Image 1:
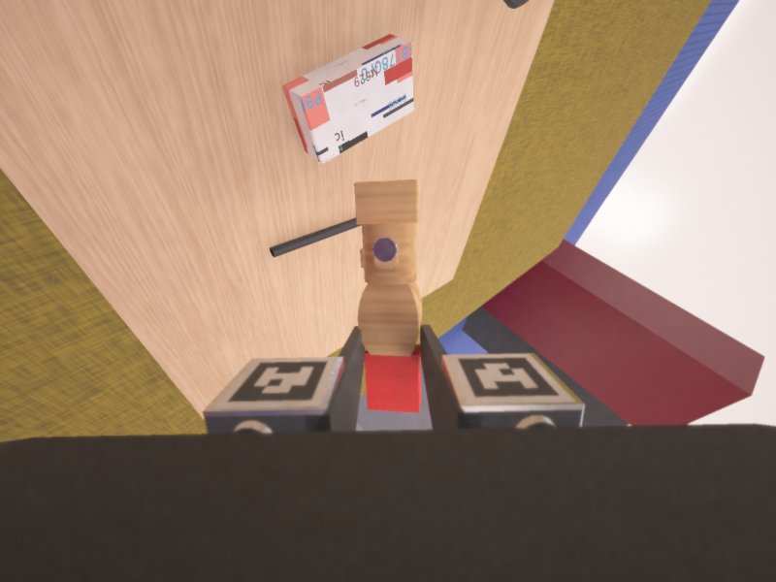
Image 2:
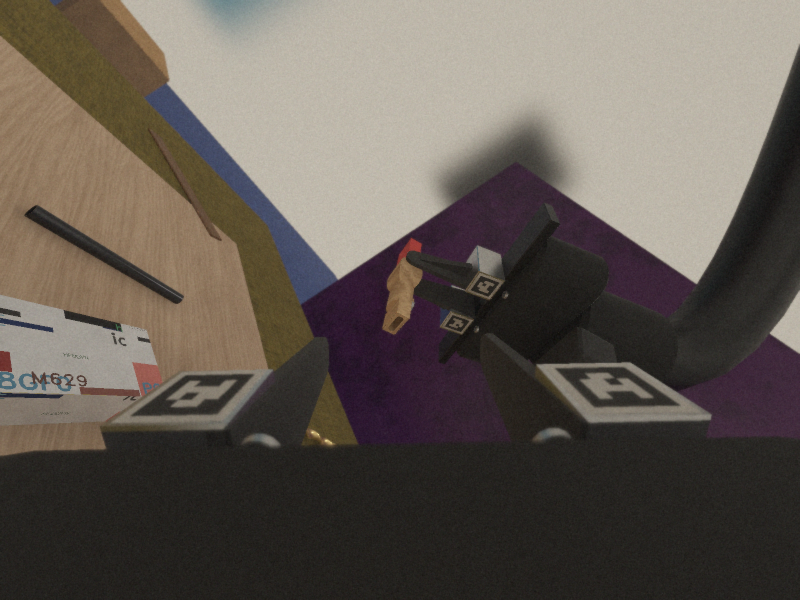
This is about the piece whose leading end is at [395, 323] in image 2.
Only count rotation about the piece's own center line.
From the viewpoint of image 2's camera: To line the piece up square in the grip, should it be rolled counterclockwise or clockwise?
counterclockwise
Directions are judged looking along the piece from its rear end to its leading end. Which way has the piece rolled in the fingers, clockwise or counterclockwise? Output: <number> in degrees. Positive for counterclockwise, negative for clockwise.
10
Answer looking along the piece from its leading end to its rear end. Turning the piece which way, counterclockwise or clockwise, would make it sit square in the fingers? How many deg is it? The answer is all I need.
counterclockwise, 10°
